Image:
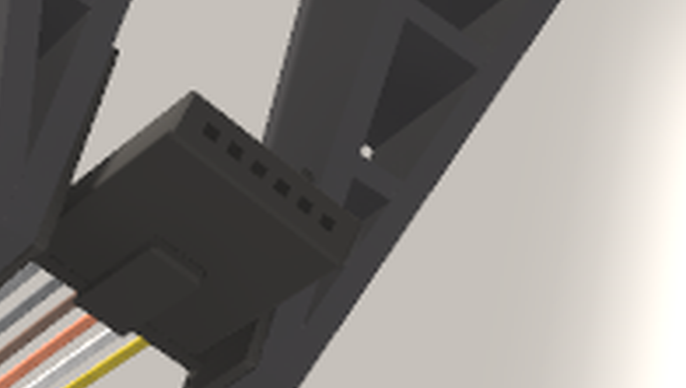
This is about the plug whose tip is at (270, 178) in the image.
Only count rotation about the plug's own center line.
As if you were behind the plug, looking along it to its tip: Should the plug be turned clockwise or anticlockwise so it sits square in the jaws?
Clockwise
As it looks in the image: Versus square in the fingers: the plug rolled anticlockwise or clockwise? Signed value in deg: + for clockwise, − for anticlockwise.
7
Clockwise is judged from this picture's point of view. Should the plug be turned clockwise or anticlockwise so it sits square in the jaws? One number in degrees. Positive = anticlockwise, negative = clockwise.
7
